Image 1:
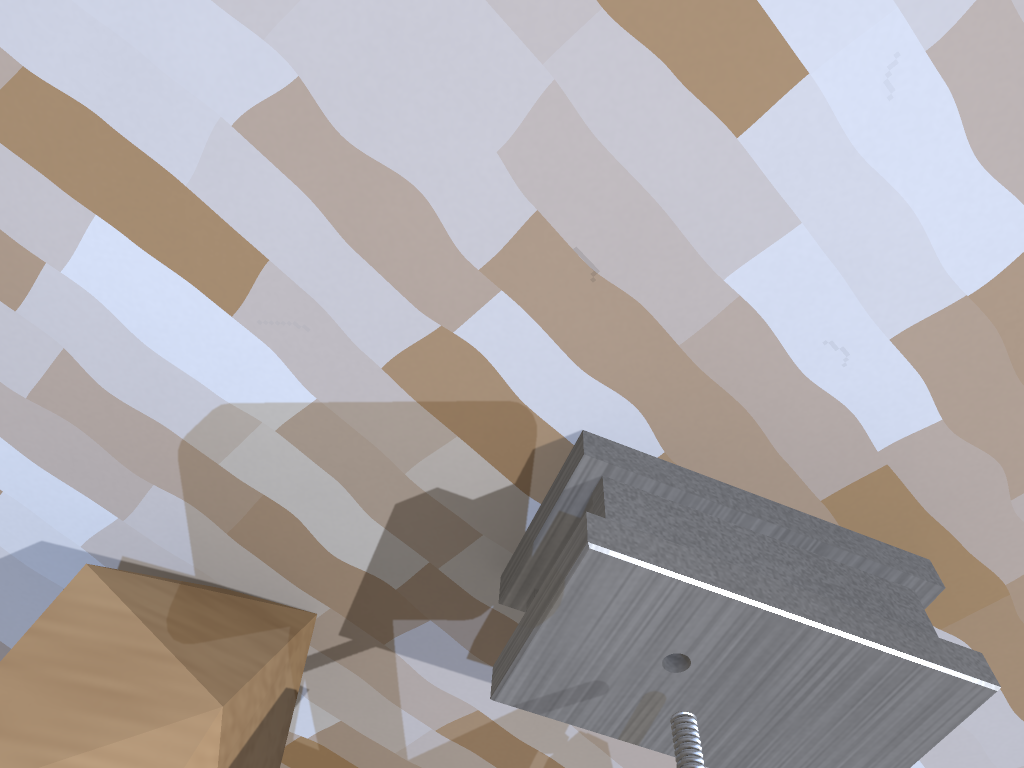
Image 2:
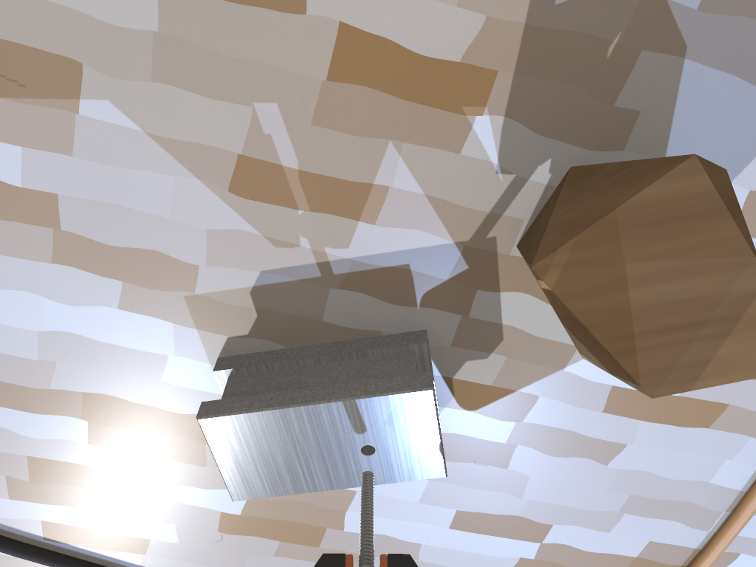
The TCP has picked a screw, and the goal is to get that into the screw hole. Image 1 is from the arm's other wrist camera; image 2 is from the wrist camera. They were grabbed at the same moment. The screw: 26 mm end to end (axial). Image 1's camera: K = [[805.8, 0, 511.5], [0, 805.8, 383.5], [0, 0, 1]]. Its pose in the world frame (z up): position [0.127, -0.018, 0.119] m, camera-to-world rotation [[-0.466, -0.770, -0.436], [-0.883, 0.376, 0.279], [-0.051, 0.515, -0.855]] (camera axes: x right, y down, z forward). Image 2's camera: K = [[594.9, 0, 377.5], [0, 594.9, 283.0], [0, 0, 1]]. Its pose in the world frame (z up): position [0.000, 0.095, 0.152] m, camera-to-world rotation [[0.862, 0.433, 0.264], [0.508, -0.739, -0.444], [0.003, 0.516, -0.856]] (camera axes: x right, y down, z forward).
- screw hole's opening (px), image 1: (676, 663)
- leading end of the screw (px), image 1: (683, 718)
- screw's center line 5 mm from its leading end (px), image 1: (689, 760)
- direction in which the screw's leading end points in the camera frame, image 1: [0.05, -0.52, 0.86]
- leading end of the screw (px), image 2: (367, 475)
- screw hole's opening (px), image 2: (368, 450)
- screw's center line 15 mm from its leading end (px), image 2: (366, 534)
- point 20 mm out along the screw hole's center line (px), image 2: (367, 525)
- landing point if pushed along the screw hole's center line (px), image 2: (368, 449)
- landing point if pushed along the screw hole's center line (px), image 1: (675, 664)
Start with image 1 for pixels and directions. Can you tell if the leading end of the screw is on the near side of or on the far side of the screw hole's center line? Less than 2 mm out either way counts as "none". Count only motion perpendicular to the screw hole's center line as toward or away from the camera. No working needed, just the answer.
none
